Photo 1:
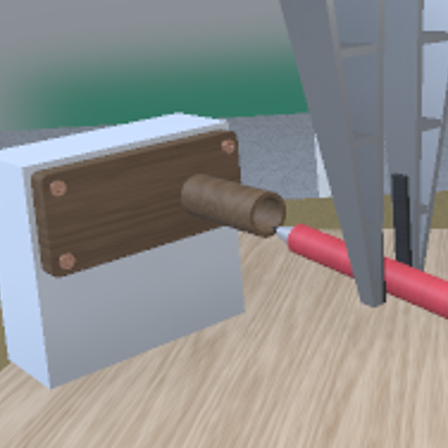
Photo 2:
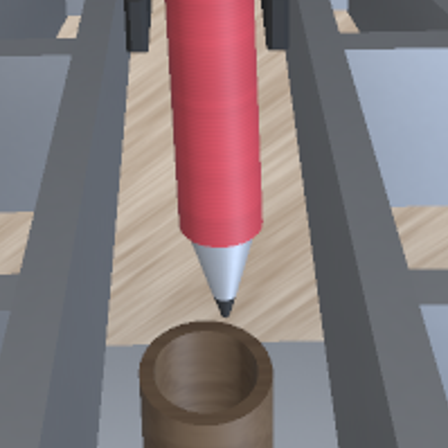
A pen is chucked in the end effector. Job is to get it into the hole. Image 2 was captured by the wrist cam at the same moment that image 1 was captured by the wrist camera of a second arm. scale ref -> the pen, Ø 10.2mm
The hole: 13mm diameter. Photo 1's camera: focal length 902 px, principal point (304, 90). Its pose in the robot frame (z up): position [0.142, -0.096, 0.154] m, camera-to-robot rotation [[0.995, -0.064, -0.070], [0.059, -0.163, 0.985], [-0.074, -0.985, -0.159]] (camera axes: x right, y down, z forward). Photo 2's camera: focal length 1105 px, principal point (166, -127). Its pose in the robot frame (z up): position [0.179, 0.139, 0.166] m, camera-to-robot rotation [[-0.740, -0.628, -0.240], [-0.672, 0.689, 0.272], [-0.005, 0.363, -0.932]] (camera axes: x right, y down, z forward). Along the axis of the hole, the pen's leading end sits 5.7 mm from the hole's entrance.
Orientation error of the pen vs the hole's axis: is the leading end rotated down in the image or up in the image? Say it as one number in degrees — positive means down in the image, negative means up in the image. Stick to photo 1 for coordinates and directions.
-4
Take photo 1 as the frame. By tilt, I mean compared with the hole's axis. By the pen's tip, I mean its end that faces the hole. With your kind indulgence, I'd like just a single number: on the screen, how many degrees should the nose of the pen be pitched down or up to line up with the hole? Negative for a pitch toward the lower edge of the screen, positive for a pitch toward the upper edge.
-4°
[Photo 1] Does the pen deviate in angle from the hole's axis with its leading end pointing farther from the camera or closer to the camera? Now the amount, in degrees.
4° closer
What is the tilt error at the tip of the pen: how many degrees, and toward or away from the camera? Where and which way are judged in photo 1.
4° toward the camera
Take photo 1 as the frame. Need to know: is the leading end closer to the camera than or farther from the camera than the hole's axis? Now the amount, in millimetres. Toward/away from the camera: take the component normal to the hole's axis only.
1.0 mm closer
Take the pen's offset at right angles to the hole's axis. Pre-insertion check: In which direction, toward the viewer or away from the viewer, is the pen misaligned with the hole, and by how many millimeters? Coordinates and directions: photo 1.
Toward the viewer, 1.0 mm
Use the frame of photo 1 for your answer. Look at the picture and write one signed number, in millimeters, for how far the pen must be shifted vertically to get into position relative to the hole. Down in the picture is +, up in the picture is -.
-4.0 mm
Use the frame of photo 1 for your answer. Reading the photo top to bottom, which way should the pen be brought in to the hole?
Toward the top
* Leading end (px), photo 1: (273, 228)
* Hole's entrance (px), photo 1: (268, 214)
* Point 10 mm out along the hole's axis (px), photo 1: (286, 219)
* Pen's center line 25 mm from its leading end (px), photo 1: (321, 248)
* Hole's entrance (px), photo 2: (205, 370)
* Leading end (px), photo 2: (225, 315)
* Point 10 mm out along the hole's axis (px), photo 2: (203, 306)
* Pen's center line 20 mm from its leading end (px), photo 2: (218, 174)
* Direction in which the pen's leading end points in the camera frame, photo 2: [0.06, 0.96, 0.28]
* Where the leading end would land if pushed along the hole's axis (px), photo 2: (226, 350)
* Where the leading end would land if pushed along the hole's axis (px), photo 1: (263, 225)
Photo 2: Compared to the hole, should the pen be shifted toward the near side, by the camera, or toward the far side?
Toward the near side, 3.2 mm.
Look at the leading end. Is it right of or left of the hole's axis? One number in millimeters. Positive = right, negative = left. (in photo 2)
2.6
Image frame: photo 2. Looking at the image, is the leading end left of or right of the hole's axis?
Right
